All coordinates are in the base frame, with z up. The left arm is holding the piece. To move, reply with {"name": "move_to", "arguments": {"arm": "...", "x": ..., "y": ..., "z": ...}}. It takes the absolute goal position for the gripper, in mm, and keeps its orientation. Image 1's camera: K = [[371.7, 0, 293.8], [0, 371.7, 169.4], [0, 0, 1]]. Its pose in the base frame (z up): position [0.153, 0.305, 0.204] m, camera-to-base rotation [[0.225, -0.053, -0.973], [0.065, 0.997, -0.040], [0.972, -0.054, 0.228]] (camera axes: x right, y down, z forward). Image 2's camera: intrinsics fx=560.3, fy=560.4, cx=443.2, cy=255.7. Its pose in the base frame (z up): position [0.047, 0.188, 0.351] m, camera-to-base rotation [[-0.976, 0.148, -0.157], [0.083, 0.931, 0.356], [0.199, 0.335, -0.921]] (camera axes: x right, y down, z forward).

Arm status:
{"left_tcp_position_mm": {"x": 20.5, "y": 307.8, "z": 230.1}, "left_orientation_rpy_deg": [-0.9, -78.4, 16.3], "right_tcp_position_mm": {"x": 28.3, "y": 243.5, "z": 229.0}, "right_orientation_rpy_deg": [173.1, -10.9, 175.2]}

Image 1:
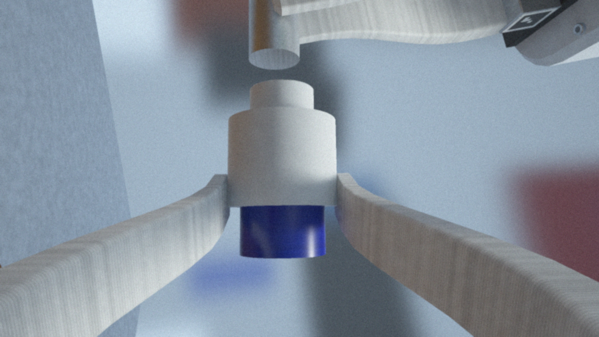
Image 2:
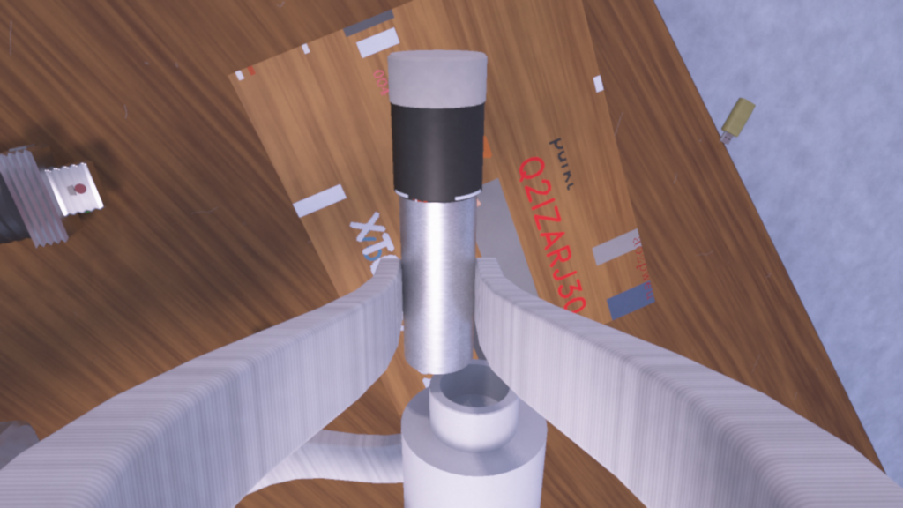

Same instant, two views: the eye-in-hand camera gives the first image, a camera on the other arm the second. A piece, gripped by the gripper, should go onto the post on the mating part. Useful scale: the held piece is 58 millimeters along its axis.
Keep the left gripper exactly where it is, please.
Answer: {"name": "move_to", "arguments": {"arm": "left", "x": 20.5, "y": 307.8, "z": 230.1}}
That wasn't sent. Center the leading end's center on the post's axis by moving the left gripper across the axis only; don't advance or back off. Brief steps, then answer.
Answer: Now at {"x": 20.5, "y": 307.8, "z": 230.1}
Move by {"x": 8.4, "y": -0.9, "z": -4.1}
x: 20.5 + 8.4 = 28.9
y: 307.8 - 0.9 = 306.9
z: 230.1 - 4.1 = 226.0
So: {"name": "move_to", "arguments": {"arm": "left", "x": 28.9, "y": 306.9, "z": 226.0}}
